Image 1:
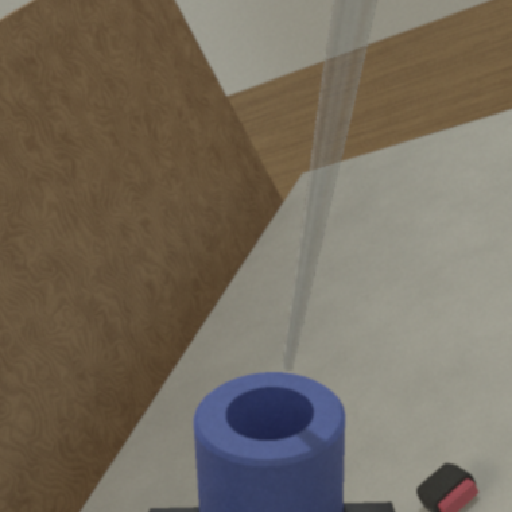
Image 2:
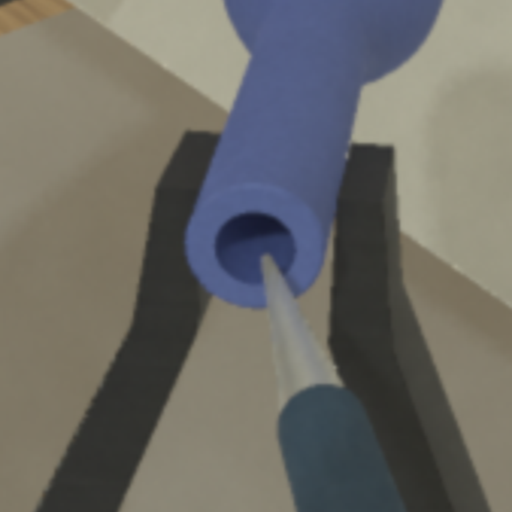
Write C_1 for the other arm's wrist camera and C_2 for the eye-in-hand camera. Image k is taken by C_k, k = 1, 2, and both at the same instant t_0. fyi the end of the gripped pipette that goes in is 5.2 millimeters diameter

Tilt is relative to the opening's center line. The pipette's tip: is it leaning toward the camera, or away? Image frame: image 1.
toward
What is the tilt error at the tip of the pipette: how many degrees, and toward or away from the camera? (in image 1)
15° toward the camera
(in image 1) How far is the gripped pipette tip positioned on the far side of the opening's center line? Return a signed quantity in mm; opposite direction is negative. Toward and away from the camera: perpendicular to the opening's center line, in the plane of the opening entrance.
1
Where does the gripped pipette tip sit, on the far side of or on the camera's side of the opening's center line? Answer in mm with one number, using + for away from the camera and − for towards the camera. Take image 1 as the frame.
1
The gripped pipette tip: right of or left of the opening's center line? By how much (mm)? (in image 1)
right, 2 mm
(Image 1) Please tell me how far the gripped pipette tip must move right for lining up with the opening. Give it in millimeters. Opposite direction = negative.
-2
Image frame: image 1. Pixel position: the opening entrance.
(270, 412)
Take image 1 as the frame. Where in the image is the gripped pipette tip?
(287, 368)
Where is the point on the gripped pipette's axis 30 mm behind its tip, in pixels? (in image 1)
(351, 23)
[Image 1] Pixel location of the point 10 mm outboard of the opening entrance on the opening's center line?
(267, 315)
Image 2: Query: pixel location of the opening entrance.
(255, 248)
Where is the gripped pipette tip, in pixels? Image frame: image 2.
(266, 260)
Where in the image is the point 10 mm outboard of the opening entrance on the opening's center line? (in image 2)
(241, 297)
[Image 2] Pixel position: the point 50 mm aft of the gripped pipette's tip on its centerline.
(316, 411)
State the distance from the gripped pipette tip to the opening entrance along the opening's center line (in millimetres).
4 mm
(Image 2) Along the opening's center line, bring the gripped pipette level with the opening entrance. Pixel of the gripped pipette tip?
(271, 241)
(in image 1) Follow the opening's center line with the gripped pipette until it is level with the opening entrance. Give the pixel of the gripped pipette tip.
(287, 405)
